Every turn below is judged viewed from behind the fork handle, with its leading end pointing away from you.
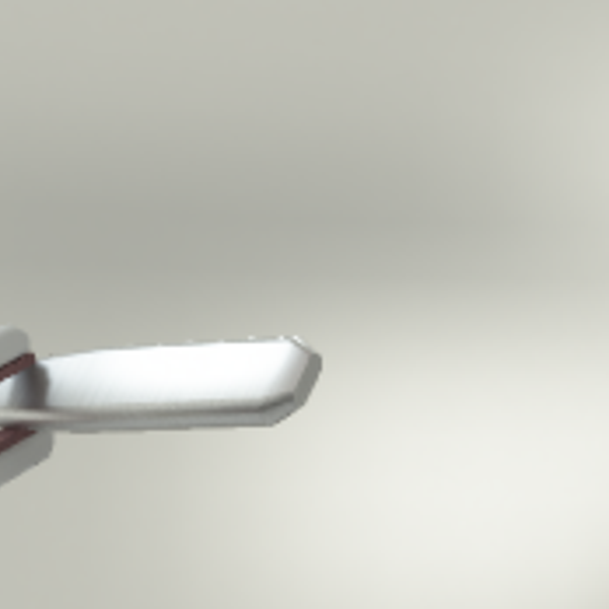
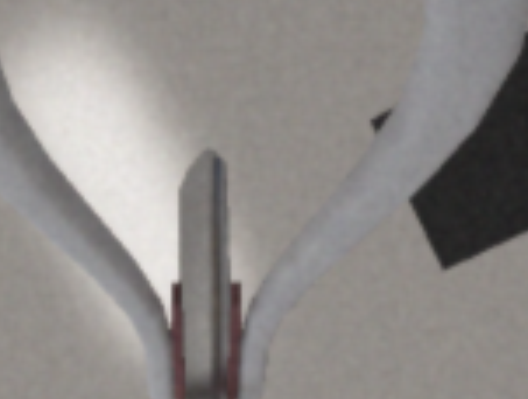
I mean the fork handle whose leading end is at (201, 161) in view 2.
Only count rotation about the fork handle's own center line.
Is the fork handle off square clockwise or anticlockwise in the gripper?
clockwise

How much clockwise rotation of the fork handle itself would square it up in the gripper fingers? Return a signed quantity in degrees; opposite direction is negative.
-31
